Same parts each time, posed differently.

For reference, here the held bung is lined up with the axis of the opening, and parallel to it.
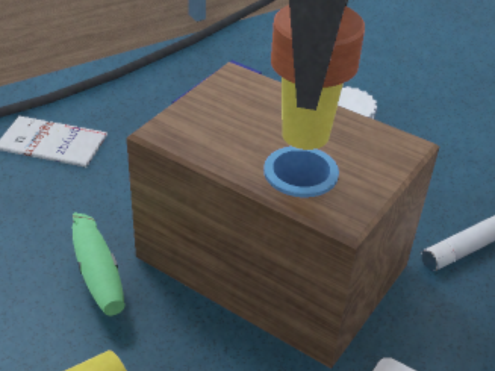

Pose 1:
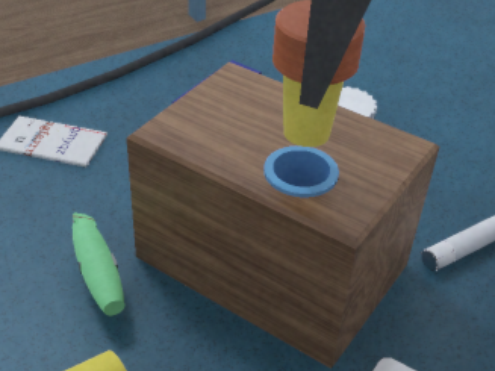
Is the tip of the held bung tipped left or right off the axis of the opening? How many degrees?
0 degrees
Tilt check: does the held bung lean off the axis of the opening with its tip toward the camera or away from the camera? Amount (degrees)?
0 degrees
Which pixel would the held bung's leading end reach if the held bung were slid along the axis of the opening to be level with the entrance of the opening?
(303, 161)
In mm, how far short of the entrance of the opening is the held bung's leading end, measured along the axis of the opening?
13 mm

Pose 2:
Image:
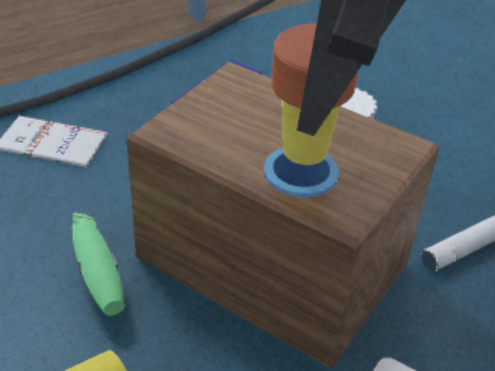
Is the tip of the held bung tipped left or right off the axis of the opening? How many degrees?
0 degrees
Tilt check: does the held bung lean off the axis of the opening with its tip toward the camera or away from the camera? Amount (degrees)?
3 degrees away
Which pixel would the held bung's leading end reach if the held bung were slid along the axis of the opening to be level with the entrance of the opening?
(304, 157)
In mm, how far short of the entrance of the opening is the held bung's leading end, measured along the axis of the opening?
4 mm

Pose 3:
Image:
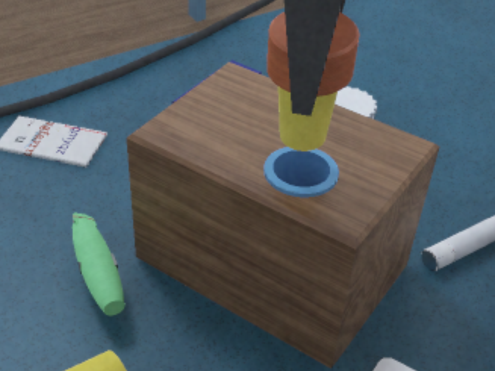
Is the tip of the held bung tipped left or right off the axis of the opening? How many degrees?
0 degrees
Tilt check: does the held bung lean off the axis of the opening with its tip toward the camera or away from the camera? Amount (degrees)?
5 degrees away
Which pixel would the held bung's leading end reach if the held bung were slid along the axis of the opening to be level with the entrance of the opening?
(299, 161)
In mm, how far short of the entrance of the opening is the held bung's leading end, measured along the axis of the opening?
12 mm

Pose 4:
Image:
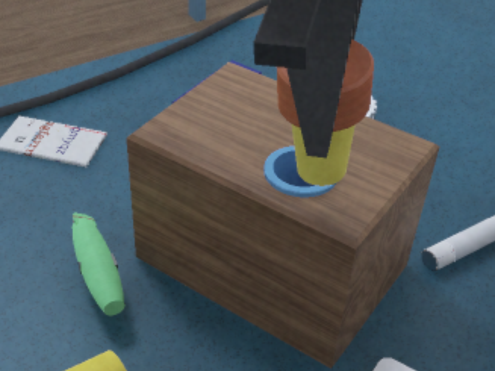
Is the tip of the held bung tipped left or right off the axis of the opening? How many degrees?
5 degrees right
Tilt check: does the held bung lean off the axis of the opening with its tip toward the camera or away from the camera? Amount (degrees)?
7 degrees away
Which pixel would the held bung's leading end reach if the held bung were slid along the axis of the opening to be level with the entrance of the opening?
(317, 197)
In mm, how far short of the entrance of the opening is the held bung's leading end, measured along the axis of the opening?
13 mm

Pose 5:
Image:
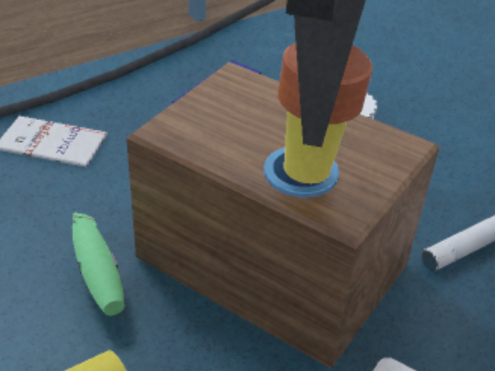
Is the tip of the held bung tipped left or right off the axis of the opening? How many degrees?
3 degrees left
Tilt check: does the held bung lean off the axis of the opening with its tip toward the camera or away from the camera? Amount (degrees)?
2 degrees toward
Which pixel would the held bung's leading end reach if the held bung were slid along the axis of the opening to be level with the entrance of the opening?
(305, 177)
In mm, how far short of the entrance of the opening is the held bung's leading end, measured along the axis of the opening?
4 mm

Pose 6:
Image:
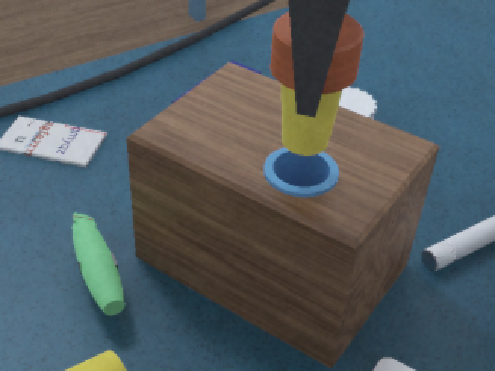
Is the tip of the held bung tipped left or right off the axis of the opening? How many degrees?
0 degrees
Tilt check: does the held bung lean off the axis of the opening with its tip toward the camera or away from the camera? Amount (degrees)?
0 degrees
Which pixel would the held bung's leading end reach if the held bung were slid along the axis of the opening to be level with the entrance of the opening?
(301, 168)
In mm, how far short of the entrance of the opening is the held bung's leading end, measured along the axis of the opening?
13 mm

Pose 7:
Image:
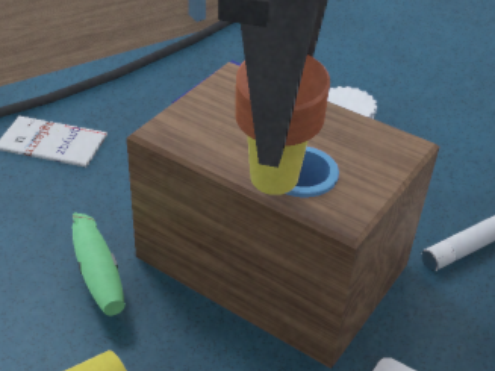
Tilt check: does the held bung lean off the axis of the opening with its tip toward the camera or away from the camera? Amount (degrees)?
8 degrees away
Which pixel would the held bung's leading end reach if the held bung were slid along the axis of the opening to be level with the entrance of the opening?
(272, 191)
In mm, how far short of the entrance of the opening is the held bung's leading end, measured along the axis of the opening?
7 mm
